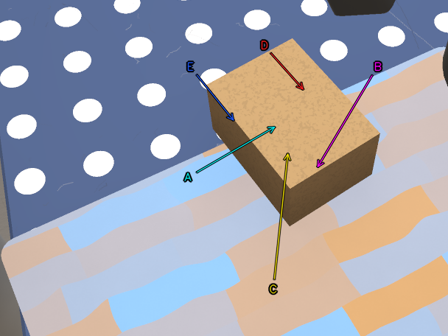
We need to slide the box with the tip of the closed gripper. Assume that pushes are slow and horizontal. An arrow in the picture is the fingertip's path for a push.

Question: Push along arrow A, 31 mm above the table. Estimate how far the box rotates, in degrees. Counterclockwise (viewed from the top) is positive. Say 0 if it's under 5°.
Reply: 0
